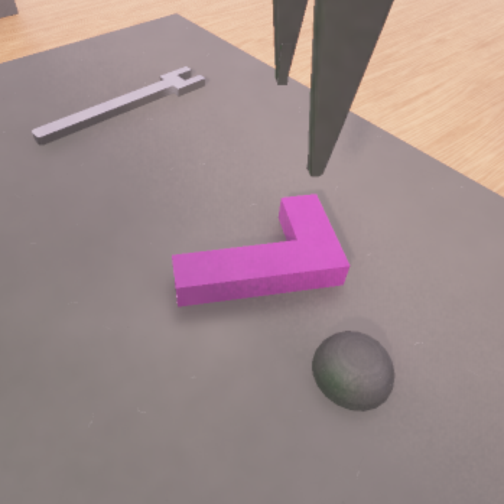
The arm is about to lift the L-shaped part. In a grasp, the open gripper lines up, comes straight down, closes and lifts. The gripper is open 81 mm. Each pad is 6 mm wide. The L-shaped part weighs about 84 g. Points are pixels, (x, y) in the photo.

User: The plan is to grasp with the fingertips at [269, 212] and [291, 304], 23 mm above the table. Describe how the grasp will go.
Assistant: The fingers miss it, and close on air.
